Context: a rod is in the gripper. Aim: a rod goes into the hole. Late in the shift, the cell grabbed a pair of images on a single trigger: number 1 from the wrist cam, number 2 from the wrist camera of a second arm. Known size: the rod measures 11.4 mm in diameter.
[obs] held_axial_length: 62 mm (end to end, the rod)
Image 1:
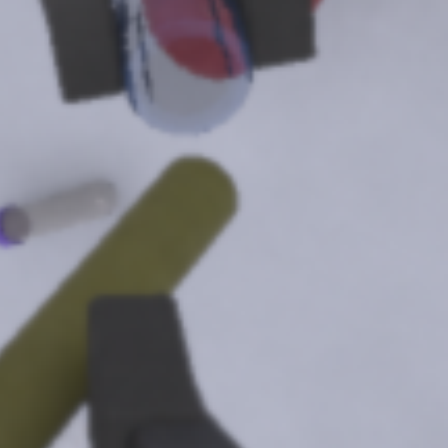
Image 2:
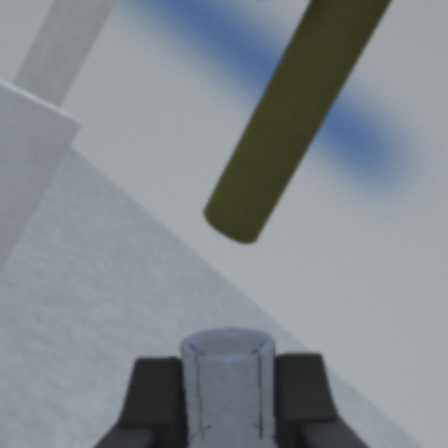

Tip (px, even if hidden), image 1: (202, 189)
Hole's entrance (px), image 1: (189, 80)
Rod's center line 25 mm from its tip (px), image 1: (117, 290)
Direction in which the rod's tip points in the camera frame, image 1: [0.51, -0.61, 0.61]
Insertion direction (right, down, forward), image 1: [-0.01, -0.69, 0.72]
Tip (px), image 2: (227, 230)
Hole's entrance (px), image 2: (227, 341)
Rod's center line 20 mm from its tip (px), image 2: (281, 130)
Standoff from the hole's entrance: 20.4 mm
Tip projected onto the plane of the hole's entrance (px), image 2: (231, 333)
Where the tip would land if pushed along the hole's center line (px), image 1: (187, 112)
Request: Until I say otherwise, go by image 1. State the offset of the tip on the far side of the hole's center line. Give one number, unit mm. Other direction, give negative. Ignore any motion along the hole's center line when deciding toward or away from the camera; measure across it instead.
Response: 5.1
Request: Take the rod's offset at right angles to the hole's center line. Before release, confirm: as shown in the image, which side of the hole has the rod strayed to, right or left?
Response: Left
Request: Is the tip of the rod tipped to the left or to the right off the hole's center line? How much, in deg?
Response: 30° right
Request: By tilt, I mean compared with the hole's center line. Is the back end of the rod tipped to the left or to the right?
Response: left
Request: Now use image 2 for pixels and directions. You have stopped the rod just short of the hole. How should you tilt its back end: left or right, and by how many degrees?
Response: Left, 30°
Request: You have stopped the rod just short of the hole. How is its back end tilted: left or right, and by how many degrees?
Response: Right, 30°
